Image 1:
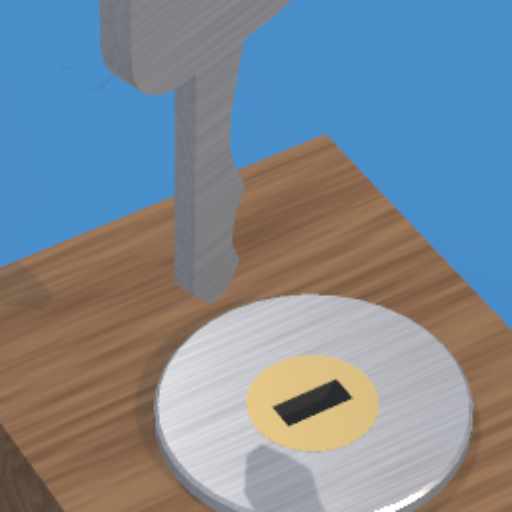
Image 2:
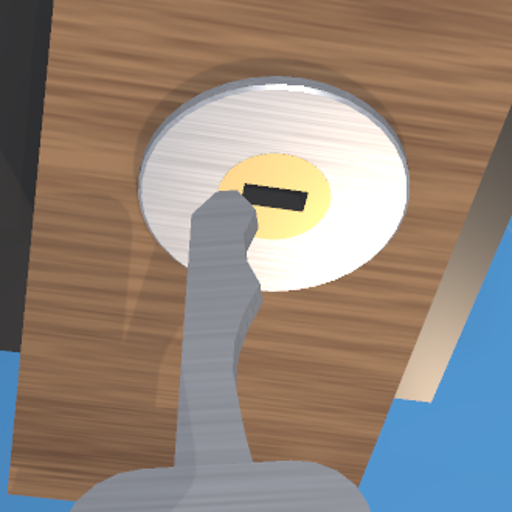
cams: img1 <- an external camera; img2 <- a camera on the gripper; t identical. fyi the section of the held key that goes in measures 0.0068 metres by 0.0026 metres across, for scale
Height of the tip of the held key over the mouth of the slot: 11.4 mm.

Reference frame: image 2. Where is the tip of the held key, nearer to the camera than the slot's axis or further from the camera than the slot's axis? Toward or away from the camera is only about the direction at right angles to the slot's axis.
nearer
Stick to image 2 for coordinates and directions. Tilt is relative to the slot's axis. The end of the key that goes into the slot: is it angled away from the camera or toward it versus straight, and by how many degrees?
Toward the camera, 3°
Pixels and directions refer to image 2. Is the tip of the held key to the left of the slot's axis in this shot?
yes
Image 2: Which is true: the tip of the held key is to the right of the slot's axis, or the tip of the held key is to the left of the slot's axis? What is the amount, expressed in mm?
left, 5 mm
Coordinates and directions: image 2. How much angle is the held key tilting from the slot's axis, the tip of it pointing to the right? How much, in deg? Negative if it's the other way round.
1
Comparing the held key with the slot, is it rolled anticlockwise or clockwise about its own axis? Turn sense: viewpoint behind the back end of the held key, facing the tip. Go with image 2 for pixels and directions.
anticlockwise
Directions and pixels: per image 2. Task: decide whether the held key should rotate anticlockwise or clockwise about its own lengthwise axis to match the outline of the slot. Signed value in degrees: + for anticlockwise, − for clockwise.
-17
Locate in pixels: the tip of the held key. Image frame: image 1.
(208, 291)
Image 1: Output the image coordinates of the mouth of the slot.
(312, 402)
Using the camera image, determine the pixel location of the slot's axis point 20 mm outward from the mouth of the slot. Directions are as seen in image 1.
(316, 254)
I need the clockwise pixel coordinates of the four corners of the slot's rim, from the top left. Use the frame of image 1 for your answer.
(271, 407), (336, 379), (353, 398), (288, 426)
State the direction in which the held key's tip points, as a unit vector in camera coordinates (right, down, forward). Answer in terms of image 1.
[0.07, 0.64, 0.76]
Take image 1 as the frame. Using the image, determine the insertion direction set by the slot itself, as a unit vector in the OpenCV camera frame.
[0.09, 0.67, 0.73]
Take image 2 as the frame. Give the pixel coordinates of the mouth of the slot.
(274, 197)
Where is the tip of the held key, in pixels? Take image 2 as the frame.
(228, 199)
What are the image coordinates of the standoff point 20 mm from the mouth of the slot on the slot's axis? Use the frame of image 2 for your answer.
(277, 329)
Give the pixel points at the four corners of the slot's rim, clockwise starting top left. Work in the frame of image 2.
(244, 182), (308, 191), (303, 211), (239, 203)
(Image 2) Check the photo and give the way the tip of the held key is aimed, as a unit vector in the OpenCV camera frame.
[0.01, -0.64, 0.76]
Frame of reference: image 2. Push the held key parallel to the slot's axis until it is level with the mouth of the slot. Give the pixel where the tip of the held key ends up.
(229, 130)
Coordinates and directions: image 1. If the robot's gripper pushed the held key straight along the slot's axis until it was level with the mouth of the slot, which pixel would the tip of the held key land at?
(209, 373)
